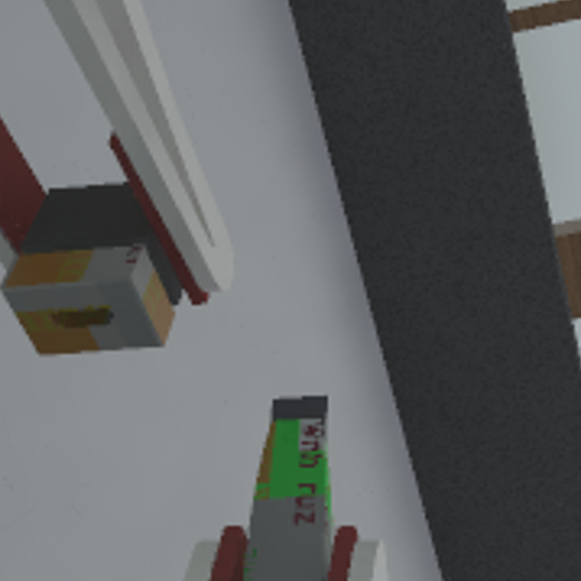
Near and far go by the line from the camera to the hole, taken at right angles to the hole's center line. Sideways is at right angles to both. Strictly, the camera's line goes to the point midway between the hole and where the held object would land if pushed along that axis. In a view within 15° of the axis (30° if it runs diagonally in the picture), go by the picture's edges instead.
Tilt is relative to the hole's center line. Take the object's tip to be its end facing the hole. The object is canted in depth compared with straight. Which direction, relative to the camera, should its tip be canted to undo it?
Toward the camera
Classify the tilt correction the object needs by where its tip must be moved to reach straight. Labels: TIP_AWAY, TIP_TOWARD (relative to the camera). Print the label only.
TIP_TOWARD
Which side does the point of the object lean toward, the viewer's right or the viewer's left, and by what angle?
The viewer's left, 5°
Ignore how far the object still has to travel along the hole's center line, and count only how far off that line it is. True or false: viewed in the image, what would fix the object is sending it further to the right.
False
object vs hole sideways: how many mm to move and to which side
29.8 mm, left
